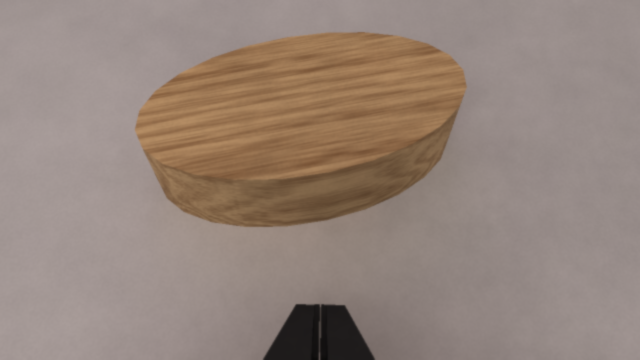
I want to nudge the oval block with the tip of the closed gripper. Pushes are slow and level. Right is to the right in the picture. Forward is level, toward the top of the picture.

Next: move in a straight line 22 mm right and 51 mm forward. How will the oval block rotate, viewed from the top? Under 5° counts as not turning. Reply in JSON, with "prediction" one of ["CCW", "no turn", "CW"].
{"prediction": "CCW"}

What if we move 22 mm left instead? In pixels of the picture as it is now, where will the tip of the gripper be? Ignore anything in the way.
[236, 322]

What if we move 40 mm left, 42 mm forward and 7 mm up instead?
[184, 173]

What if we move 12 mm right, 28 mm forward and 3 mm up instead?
[363, 222]
